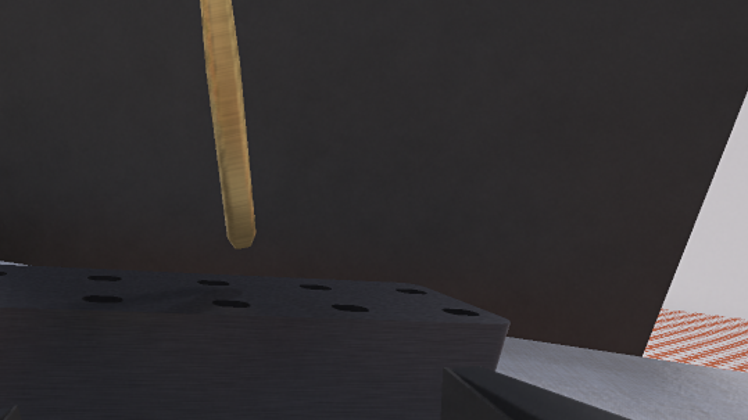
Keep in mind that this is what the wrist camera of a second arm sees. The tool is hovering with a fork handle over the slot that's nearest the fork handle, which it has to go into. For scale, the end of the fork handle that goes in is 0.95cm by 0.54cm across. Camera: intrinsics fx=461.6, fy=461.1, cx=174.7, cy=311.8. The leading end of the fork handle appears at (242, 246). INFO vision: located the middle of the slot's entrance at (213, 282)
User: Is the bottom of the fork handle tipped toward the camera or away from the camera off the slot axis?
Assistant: away

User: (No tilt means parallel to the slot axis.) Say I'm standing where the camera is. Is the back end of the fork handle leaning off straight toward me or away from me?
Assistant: Toward

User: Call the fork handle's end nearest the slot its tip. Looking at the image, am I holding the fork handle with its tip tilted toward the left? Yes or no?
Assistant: No

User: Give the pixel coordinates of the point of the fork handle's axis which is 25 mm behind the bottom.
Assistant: (234, 170)

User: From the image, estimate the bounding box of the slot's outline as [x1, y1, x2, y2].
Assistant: [197, 280, 229, 285]

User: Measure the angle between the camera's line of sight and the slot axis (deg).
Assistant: 77

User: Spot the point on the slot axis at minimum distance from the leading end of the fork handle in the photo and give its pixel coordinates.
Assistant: (217, 244)

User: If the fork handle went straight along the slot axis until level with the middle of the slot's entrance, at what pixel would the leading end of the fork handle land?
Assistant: (238, 284)
